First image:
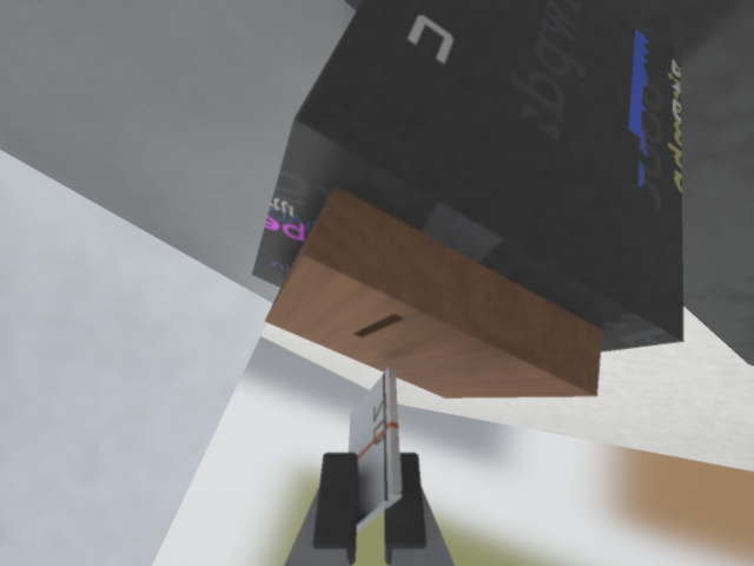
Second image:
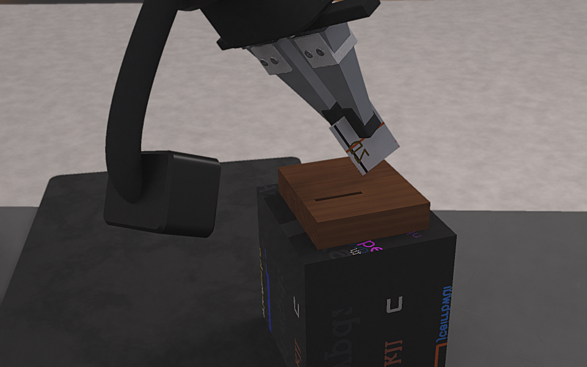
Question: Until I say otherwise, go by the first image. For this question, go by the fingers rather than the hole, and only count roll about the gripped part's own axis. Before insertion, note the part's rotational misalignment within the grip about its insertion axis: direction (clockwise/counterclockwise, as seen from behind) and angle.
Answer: Clockwise, 27.2°
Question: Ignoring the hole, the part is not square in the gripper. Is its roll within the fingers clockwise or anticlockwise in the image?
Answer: Clockwise
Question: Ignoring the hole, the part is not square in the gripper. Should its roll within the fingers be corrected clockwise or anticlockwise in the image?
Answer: Anticlockwise
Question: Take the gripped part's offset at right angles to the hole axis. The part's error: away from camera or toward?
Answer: Away from the camera.
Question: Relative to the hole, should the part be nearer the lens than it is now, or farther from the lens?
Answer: Nearer
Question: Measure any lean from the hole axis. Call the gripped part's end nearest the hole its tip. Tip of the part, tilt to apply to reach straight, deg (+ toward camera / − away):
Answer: 29.5°
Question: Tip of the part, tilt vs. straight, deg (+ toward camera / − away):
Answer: -29.5°
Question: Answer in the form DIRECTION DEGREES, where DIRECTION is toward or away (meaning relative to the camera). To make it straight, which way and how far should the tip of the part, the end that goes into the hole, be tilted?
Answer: toward 29.5
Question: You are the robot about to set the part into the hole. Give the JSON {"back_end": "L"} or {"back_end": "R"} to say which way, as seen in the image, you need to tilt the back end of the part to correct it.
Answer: {"back_end": "L"}
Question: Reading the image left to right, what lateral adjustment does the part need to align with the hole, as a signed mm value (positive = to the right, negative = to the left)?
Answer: -4 mm
